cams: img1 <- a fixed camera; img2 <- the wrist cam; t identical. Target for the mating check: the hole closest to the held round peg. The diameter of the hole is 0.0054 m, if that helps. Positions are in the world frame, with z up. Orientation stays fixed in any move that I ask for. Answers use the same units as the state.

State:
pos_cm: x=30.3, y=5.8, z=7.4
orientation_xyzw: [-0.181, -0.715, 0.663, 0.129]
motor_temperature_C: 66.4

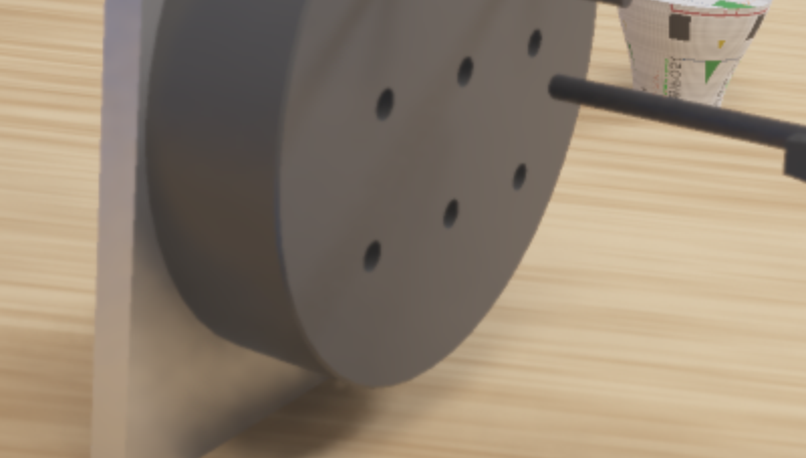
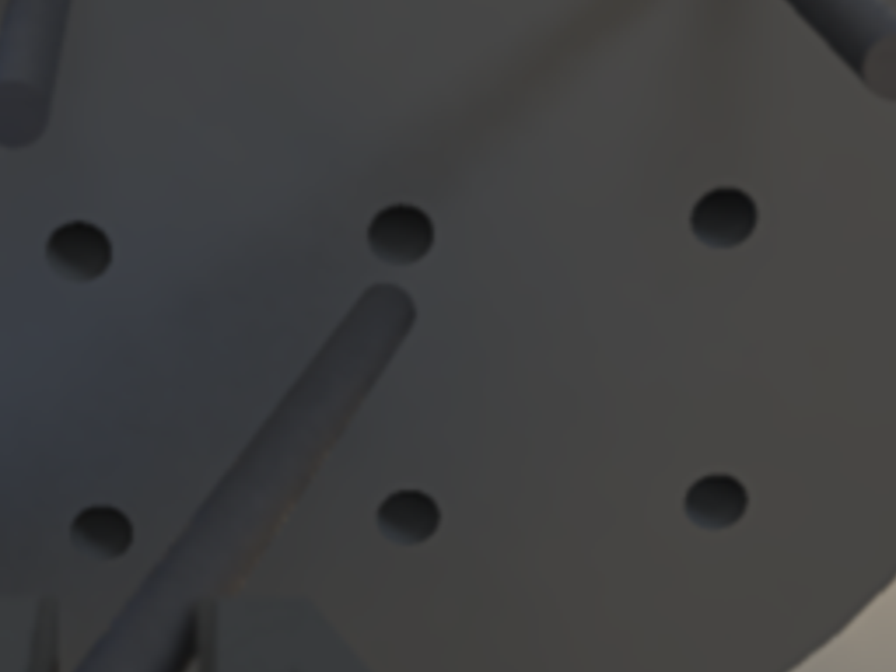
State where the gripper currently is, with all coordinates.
x=30.3, y=5.8, z=7.4
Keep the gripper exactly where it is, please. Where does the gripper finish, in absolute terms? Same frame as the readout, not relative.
x=30.3, y=5.8, z=7.4
